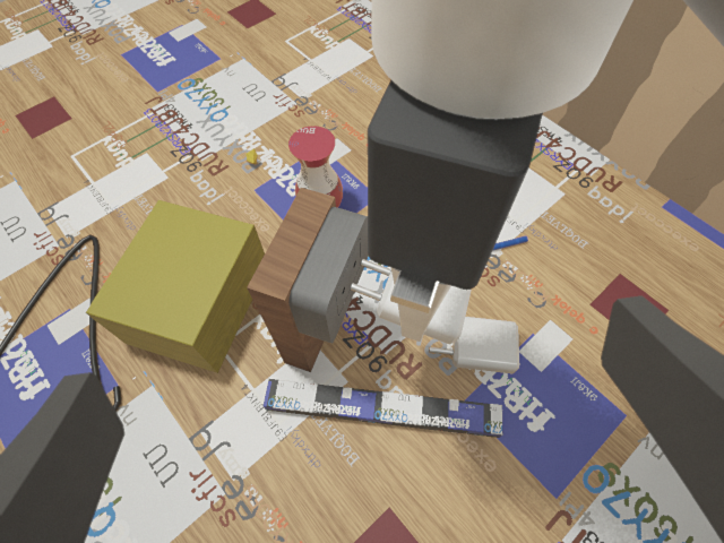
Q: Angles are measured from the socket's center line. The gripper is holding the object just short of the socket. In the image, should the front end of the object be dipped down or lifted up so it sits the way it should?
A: down

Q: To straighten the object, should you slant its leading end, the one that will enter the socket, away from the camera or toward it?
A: away

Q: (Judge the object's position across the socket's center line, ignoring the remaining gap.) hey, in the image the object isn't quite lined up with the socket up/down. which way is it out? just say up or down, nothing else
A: up

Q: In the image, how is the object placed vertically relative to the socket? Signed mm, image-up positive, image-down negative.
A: +3 mm

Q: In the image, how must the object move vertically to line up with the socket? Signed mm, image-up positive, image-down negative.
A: -3 mm
